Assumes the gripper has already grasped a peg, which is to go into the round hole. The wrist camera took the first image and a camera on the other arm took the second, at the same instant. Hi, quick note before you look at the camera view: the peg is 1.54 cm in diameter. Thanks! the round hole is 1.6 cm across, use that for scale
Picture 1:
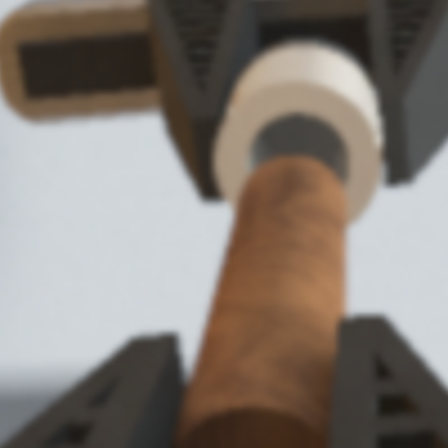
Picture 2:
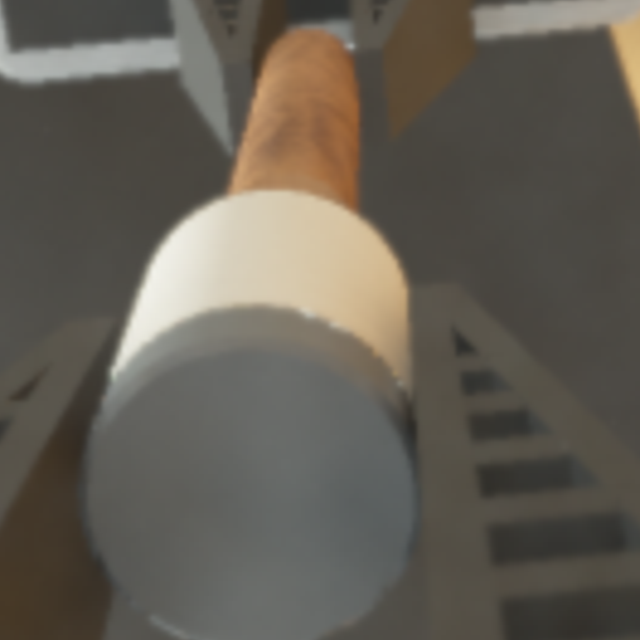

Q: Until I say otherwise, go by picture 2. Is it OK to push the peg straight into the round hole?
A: Yes. It's lined up and straight, so push it straight in.
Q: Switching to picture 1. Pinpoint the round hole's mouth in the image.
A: (298, 163)
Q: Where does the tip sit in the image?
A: (292, 210)
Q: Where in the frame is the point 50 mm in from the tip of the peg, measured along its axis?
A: (276, 326)
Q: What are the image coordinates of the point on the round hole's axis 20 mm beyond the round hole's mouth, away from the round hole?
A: (294, 195)
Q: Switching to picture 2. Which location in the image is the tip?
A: (288, 240)
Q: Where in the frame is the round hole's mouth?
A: (277, 319)
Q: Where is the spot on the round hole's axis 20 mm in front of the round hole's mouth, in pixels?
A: (285, 258)
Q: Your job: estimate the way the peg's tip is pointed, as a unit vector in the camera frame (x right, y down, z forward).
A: [0.06, 0.34, -0.94]
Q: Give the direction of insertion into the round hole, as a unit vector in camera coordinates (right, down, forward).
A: [0.06, 0.34, -0.94]
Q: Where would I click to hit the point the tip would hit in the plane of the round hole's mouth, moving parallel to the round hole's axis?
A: (277, 322)
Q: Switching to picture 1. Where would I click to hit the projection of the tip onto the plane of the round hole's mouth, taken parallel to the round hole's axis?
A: (299, 165)
